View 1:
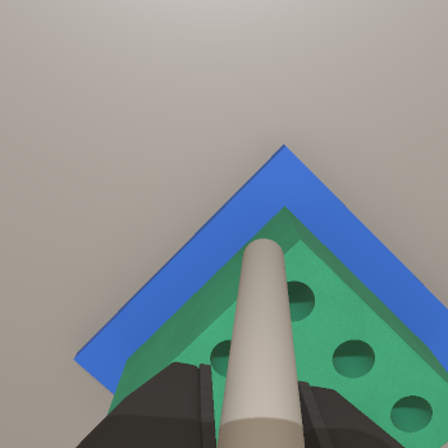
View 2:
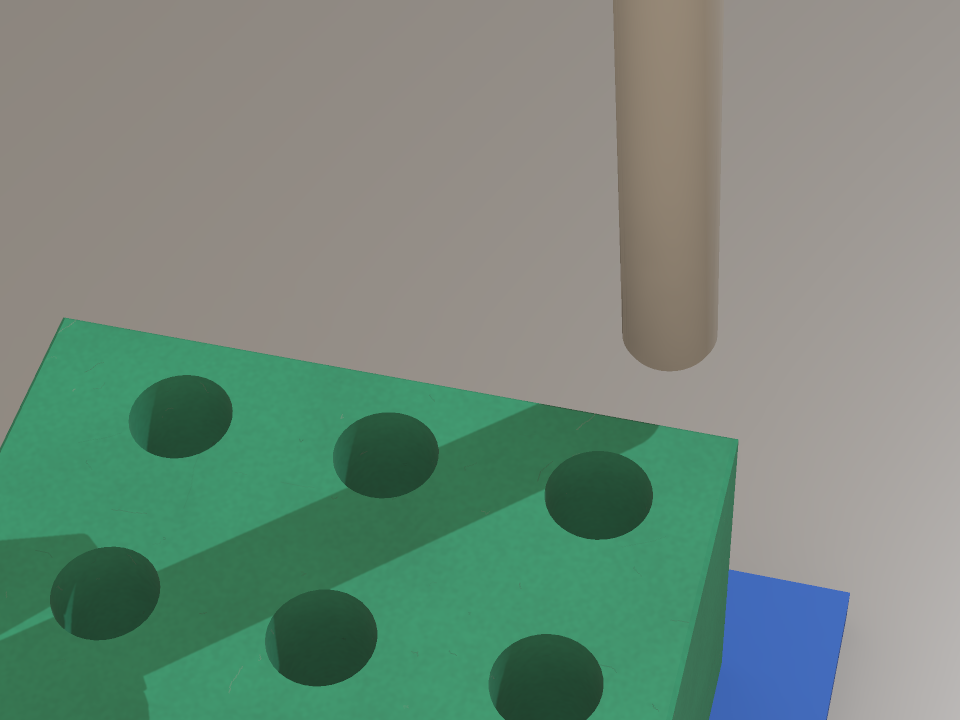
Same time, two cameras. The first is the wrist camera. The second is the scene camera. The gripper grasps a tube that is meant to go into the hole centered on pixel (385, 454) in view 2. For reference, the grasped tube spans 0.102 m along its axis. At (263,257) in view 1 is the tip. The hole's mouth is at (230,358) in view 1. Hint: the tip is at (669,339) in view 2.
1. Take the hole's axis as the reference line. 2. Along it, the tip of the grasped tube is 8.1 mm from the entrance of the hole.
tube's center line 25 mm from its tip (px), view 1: (263,286)
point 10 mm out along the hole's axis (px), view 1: (231,374)
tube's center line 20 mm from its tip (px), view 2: (669,210)
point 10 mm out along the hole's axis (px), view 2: (378,400)
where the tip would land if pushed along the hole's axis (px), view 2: (668,384)
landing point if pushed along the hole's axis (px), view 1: (261,249)

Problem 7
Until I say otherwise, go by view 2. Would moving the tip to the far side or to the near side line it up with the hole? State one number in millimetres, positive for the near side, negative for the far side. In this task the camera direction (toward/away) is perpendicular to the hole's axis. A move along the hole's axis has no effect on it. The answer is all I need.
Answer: 8.1

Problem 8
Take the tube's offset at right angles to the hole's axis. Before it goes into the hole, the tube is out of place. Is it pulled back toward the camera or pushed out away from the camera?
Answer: Pushed out

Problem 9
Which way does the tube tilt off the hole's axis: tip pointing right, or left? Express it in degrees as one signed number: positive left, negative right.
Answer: -1

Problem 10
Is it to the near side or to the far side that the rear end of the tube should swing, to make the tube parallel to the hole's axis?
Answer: near side

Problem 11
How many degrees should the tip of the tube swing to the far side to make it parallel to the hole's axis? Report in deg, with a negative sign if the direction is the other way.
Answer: 3
